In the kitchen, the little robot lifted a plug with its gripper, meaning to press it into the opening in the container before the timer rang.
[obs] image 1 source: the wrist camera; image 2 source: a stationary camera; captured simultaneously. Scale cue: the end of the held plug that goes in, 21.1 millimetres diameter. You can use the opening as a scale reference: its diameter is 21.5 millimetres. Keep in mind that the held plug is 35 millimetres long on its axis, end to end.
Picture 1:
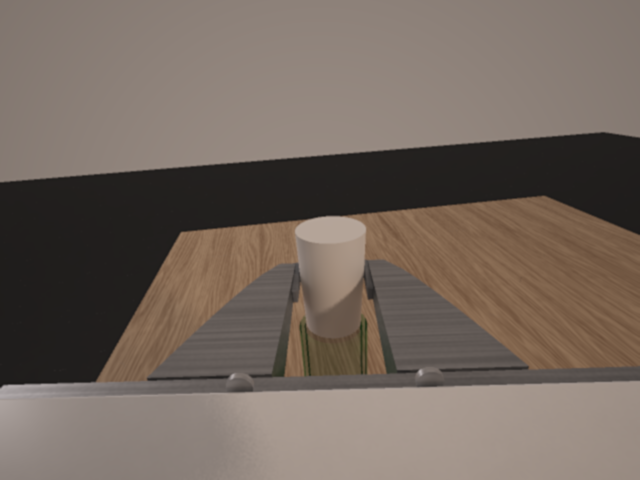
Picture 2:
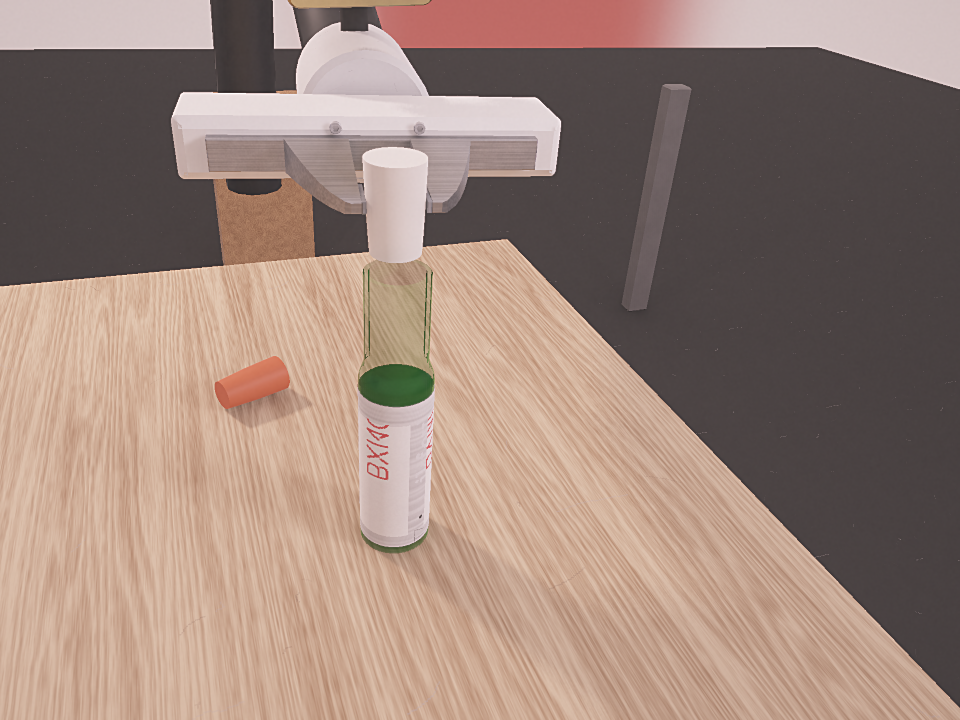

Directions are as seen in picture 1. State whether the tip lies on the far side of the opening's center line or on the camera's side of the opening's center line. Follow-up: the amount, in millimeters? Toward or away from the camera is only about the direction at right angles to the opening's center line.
camera's side, 5 mm
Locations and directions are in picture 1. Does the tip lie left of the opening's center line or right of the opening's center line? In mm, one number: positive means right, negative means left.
0
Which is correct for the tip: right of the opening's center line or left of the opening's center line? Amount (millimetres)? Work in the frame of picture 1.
0 mm
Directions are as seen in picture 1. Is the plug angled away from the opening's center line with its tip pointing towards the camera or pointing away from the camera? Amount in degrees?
0°
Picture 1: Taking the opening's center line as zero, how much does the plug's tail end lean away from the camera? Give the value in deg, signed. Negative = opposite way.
0
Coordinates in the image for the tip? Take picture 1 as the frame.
(333, 320)
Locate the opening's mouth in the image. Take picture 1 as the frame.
(333, 324)
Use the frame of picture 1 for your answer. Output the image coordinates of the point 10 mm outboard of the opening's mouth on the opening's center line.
(332, 301)
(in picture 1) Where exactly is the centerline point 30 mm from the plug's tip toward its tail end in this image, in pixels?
(330, 243)
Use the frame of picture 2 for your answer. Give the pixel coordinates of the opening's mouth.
(397, 271)
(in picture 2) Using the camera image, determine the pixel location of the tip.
(395, 251)
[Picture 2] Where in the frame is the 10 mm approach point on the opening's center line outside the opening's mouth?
(398, 246)
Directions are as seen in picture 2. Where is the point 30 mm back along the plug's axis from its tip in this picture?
(395, 172)
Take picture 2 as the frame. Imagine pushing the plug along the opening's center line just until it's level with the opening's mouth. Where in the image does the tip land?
(395, 265)
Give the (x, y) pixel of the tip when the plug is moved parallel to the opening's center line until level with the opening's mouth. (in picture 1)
(334, 333)
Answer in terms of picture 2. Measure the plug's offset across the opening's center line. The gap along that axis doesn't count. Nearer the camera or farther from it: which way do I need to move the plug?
Nearer the camera.
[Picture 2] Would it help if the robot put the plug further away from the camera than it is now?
No
